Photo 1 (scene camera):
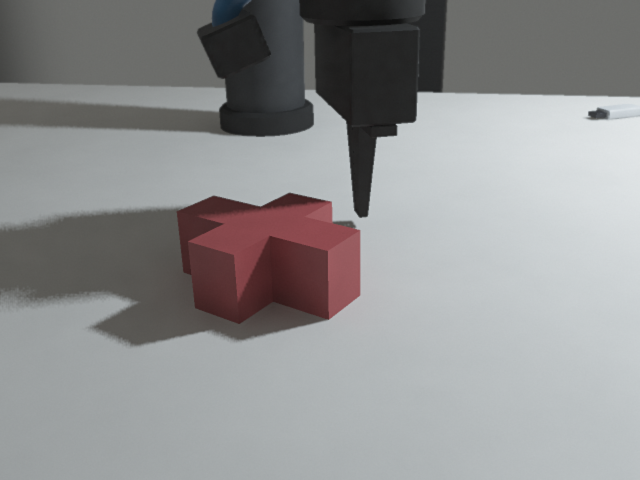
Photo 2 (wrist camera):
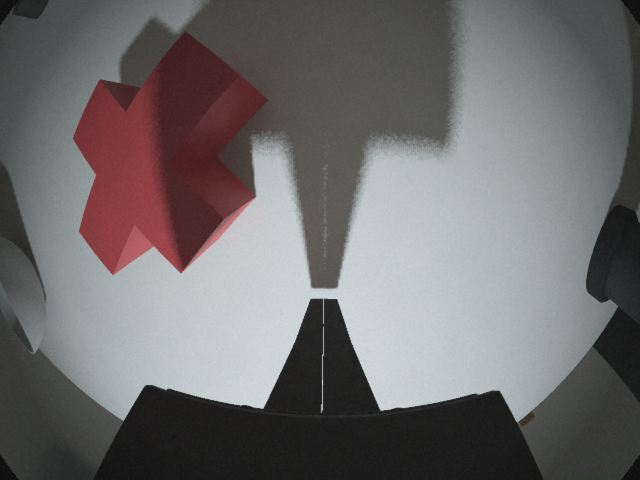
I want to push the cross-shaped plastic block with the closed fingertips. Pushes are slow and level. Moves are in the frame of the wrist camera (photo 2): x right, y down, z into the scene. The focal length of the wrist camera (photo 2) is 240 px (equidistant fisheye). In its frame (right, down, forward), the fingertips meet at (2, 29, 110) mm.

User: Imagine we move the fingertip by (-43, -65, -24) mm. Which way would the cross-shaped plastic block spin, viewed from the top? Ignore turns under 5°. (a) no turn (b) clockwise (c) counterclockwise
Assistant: c
